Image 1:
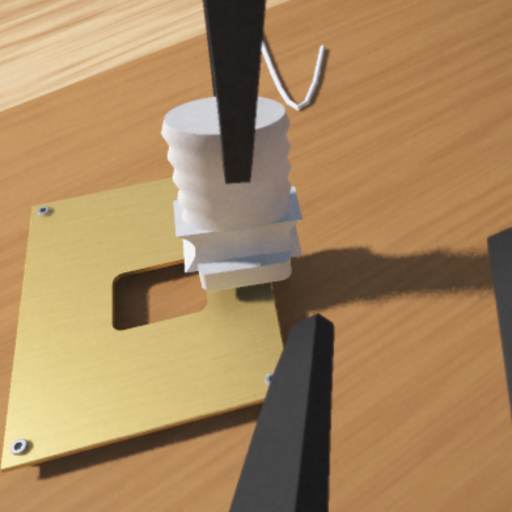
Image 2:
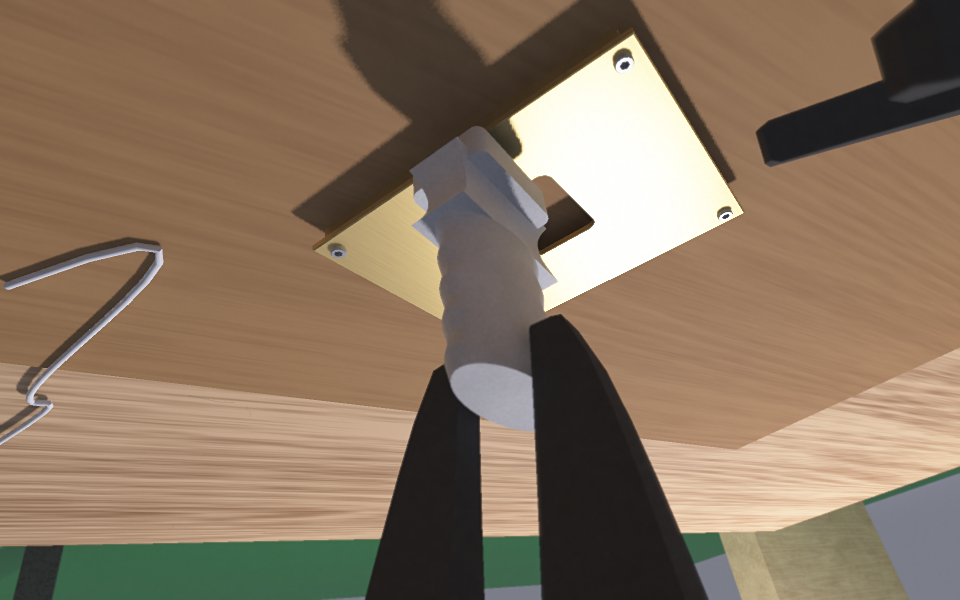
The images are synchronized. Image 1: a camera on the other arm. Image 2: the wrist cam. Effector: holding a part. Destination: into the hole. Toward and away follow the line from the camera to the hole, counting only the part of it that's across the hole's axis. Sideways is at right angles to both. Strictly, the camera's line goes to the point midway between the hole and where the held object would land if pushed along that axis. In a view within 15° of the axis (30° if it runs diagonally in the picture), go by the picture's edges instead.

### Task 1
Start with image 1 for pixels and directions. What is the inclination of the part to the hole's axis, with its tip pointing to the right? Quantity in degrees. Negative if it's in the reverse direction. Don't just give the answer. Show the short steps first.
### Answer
Tip at [244, 260]
30 mm back along its center line: [237, 206]
If it were straight, that would be at [225, 206]
The difference has a component of 10.7 px to the right
At about 3.12 px/mm, that's 10.7 / 3.12 = 3.4 mm
Its back end leans asin(3.4 / 30) = 7° that way, so its tip points to the left
=> -7
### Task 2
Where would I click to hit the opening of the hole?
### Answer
[159, 292]
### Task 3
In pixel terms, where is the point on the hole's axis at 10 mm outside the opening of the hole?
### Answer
[150, 276]
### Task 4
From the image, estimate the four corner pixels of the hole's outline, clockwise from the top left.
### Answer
[112, 275], [202, 254], [208, 309], [111, 333]
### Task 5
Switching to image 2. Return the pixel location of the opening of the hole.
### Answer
[539, 219]
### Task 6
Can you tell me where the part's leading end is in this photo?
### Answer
[478, 181]
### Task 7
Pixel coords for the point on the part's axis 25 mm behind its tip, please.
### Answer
[488, 245]
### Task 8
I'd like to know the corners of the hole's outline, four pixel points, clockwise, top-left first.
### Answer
[475, 214], [545, 171], [599, 224], [533, 259]
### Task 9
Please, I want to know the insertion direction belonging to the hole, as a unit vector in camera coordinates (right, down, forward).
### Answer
[-0.14, -0.82, 0.55]
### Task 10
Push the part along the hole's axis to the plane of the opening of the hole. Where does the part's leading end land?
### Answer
[476, 166]
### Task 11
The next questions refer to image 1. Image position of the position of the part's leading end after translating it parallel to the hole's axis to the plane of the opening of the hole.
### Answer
[247, 269]
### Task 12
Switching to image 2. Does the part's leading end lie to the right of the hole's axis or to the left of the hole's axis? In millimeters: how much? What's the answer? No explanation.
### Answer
14.6 mm left
